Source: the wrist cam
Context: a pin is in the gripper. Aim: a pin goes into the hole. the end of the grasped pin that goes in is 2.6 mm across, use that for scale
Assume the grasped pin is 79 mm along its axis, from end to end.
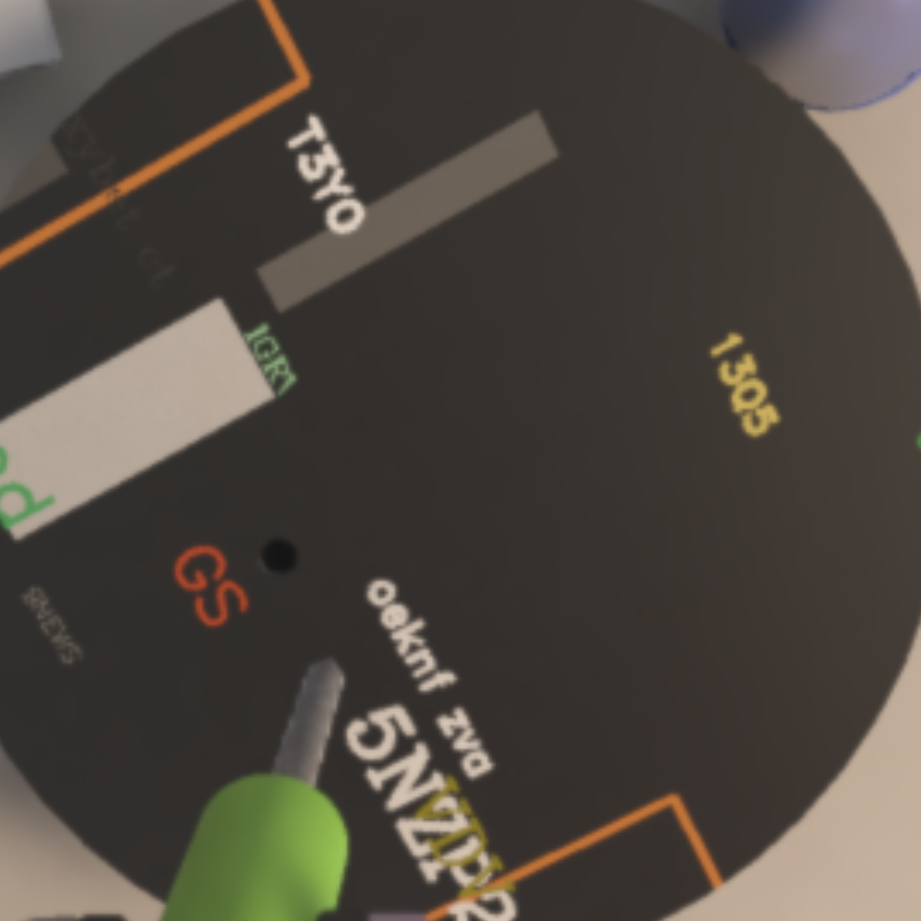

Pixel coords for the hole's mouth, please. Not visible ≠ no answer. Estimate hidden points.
[277, 557]
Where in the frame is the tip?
[330, 660]
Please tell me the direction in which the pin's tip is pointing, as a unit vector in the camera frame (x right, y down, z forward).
[0.08, -0.42, 0.91]
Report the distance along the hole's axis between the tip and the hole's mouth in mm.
Can't tell exactly from nearly end-on: about 46 to 64 mm. A look from the side would settle it.
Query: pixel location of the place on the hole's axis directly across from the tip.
[252, 732]
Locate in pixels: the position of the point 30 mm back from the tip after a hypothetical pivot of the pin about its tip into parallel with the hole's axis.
[325, 831]
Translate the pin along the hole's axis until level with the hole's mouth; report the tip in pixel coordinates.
[334, 503]
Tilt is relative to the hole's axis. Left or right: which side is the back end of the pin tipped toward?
Left
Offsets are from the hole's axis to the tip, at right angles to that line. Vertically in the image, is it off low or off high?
High
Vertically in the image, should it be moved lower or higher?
Lower
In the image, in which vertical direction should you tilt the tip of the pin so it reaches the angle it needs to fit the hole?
Down
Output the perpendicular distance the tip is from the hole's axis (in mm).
8 mm
